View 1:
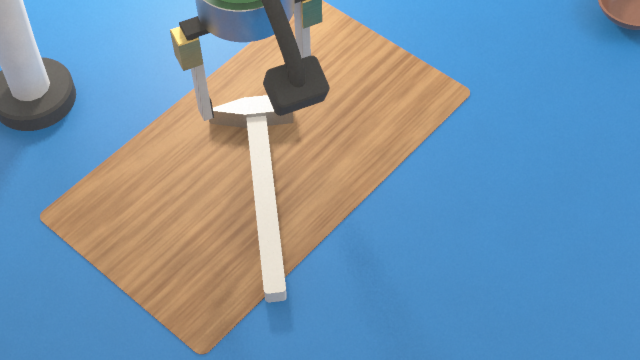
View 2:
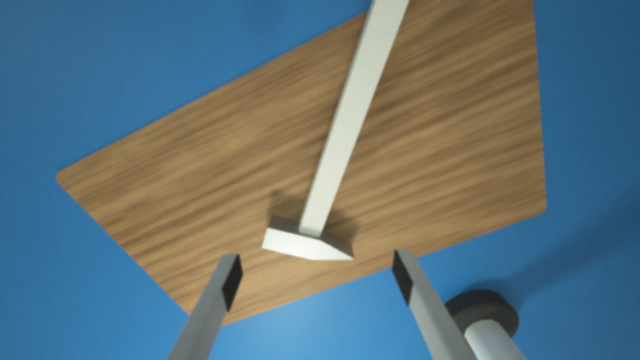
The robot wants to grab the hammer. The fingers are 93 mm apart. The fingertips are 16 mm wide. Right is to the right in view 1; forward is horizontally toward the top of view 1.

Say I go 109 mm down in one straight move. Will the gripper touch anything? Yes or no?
Yes
